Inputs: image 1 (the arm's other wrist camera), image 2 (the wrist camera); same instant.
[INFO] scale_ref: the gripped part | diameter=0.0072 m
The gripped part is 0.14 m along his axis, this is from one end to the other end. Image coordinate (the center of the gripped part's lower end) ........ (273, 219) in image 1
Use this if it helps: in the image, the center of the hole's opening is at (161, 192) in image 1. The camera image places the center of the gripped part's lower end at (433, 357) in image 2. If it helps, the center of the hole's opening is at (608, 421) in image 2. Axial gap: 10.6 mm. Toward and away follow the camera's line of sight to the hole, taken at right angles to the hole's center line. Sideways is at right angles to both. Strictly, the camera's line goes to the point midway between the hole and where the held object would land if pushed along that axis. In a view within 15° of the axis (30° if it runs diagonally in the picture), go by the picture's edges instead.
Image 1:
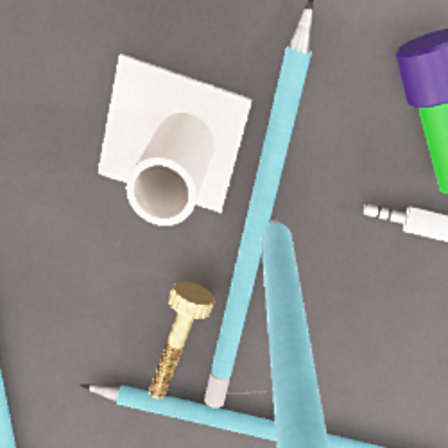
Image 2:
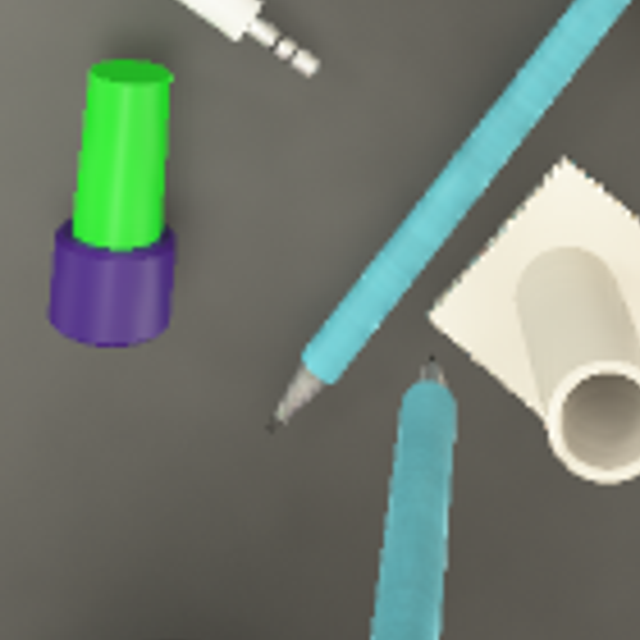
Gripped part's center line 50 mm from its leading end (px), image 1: (283, 296)
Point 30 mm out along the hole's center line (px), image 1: (139, 237)
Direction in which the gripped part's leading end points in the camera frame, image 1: [-0.09, -0.51, 0.85]
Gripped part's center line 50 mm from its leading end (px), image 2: (412, 566)
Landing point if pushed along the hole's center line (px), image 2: (429, 325)
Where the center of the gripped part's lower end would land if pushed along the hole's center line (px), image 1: (276, 204)
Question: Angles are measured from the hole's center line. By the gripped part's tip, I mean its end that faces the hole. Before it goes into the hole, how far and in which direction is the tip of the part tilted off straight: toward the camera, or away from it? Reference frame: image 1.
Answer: 5° away from the camera
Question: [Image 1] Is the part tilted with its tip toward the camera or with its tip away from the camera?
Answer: It's tilted 5° with its tip away from the camera.
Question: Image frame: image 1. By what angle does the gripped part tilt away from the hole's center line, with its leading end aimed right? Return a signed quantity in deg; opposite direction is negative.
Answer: -4
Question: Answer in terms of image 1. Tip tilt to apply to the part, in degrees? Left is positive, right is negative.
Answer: -4°
